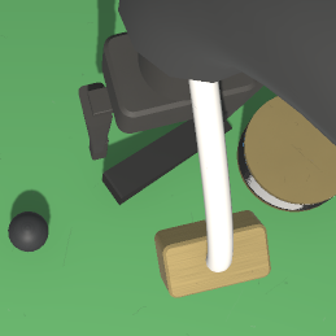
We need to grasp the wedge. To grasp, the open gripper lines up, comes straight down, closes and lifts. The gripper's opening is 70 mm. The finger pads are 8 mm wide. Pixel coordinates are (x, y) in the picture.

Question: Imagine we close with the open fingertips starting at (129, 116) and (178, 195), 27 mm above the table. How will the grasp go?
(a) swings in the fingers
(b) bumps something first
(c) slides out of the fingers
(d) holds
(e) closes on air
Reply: e
